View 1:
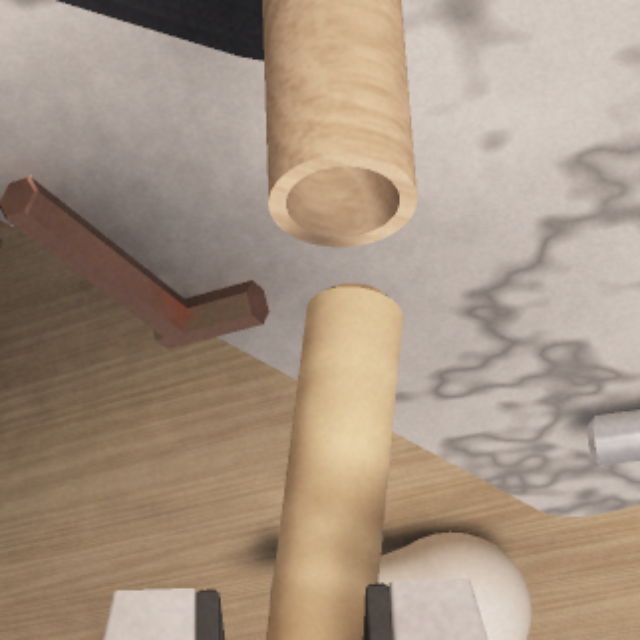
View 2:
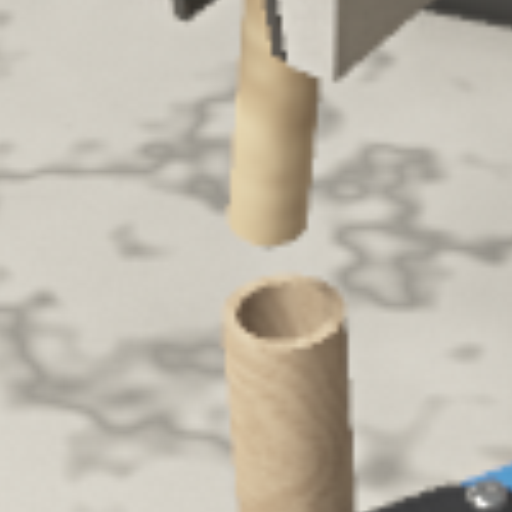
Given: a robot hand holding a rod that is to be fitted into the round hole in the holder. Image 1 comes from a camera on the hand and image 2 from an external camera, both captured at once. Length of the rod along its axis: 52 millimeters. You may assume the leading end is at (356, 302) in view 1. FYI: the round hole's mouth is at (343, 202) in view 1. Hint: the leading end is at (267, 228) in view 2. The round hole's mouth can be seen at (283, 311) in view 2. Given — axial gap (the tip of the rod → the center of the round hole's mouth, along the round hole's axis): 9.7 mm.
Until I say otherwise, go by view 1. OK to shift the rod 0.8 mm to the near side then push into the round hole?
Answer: No. That move goes the wrong way. Tilt the rod's back end 8.1° right, pivoting on its leading end. Shift the rod 0.8 mm to the far side. Then guide it straight in.
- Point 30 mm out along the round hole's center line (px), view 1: (362, 556)
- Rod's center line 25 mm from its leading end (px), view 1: (322, 615)
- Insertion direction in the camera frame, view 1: [-0.05, -0.91, 0.41]
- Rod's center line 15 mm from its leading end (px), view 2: (277, 97)
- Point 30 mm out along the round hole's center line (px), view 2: (264, 36)
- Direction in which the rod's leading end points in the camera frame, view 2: [-0.10, 0.79, 0.61]
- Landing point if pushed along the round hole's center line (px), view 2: (273, 313)
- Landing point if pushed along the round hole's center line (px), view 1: (350, 196)
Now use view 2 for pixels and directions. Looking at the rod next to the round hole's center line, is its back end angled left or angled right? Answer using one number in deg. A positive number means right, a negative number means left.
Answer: 6.7
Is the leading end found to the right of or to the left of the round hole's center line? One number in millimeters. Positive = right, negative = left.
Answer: -1.0
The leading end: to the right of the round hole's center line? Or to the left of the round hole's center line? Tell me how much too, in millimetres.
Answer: Left, 1.0 mm
